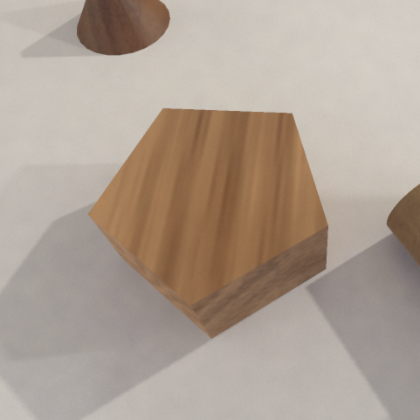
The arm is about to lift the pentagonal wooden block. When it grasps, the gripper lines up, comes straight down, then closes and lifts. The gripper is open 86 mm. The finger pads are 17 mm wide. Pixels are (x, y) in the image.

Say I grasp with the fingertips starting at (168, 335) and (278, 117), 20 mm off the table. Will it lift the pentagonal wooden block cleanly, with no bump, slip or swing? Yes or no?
Yes
